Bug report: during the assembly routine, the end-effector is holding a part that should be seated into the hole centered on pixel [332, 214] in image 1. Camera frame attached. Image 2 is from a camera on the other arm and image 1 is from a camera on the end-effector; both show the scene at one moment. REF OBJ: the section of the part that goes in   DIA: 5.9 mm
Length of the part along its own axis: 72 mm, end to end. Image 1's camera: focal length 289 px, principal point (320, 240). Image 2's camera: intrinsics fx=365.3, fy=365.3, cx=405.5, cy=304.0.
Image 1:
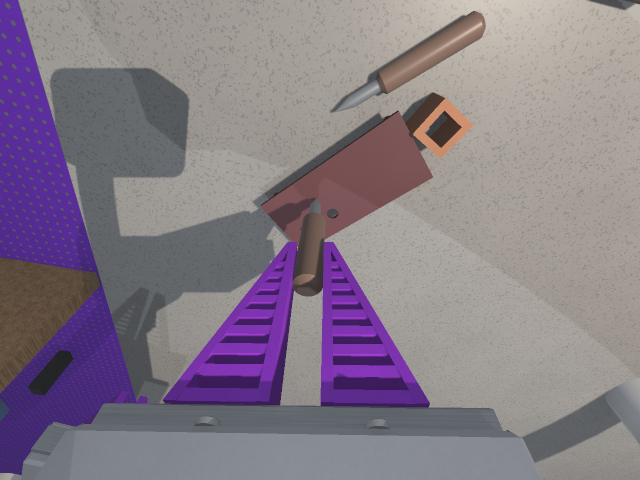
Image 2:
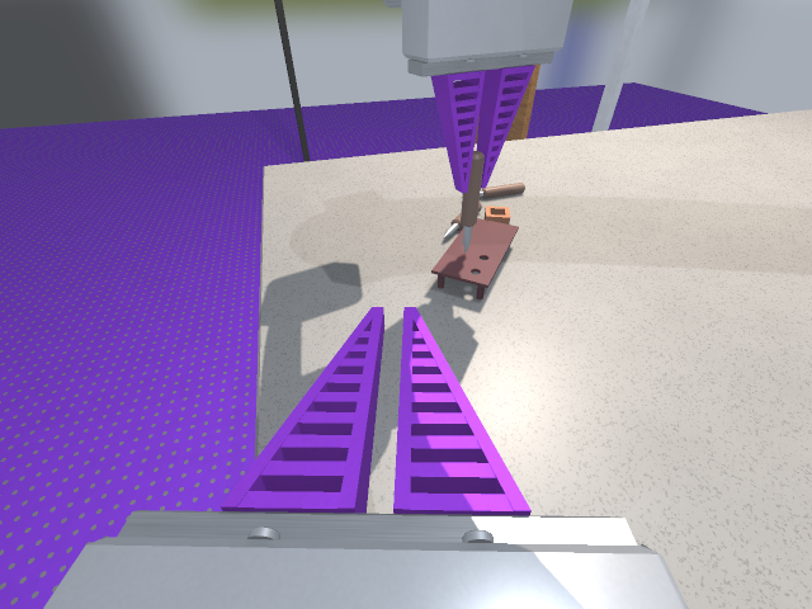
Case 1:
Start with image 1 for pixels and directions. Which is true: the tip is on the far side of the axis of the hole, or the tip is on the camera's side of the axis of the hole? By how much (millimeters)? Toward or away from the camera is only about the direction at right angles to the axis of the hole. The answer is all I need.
10.1 mm to the camera's side
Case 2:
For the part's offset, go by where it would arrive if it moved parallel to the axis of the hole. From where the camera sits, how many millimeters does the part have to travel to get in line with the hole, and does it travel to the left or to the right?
9.3 mm, to the right
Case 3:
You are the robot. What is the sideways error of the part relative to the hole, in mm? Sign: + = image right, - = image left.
-9.3 mm
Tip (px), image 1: (316, 199)
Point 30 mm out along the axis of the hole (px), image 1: (333, 243)
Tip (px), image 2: (465, 252)
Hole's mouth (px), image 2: (483, 257)
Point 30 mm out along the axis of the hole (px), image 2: (489, 219)
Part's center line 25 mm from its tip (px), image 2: (468, 222)
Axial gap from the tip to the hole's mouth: 1.0 mm
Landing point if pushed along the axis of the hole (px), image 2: (465, 254)
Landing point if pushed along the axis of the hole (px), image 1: (316, 198)
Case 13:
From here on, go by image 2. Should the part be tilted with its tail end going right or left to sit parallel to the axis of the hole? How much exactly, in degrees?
1 deg right
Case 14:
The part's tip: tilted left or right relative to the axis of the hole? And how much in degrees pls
1 deg right
